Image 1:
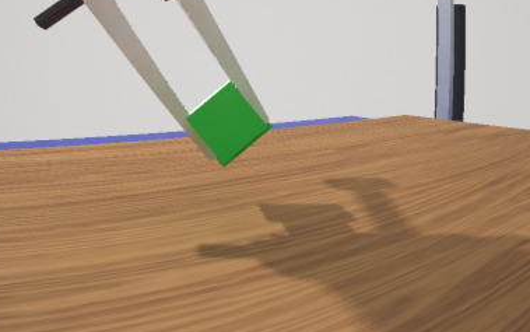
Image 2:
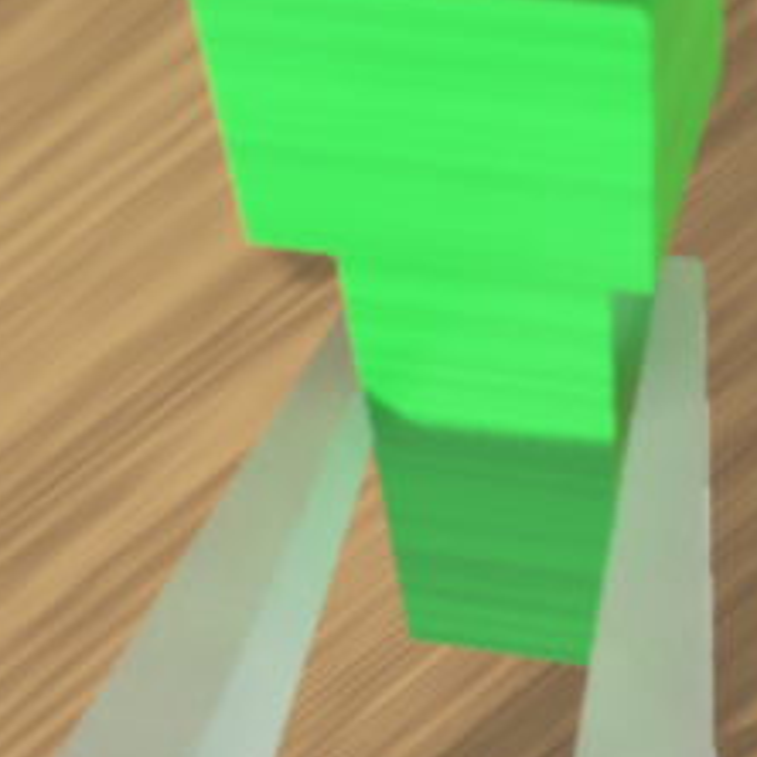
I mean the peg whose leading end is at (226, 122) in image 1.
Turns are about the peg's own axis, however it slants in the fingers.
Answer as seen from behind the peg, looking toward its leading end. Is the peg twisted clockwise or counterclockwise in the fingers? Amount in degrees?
clockwise, 6 degrees

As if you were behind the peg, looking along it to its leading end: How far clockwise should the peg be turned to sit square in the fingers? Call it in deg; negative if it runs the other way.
-6

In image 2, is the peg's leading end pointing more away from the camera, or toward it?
away

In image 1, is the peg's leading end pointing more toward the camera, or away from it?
toward

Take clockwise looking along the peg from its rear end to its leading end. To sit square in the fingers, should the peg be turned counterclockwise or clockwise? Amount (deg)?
counterclockwise, 6 degrees
